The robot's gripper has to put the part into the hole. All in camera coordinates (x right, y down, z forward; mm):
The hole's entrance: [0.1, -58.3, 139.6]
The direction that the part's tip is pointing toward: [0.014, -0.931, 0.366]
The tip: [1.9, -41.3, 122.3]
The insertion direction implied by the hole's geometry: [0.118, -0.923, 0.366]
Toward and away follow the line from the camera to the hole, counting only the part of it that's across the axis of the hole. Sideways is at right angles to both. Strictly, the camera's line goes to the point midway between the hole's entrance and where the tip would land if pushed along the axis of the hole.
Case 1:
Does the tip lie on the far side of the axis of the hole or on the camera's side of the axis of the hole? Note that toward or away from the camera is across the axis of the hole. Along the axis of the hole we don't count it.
camera's side
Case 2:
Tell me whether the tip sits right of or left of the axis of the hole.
right
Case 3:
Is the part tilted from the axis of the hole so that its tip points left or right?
left
